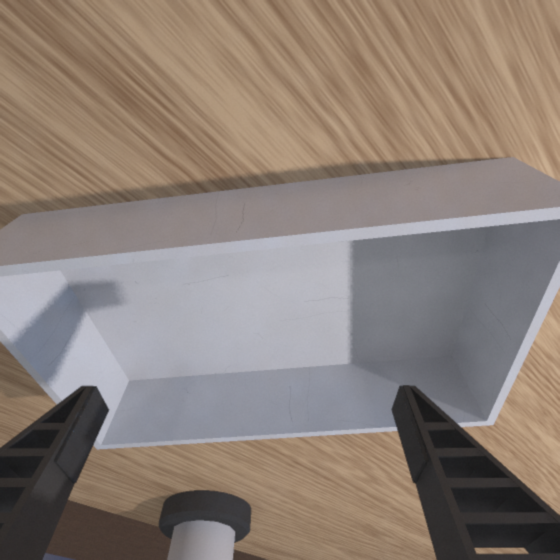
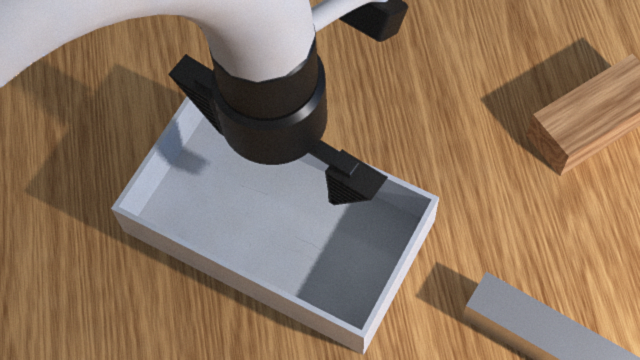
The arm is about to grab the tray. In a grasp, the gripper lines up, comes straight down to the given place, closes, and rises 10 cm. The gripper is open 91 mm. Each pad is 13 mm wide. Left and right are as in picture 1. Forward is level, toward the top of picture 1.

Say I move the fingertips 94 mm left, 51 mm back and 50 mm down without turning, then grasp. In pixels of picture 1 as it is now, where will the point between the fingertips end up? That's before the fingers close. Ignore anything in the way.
(83, 371)

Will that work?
Yes

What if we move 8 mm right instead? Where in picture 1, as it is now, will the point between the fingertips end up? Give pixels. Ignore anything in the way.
(275, 397)

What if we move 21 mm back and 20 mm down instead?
(255, 385)

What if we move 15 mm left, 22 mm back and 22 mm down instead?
(219, 381)
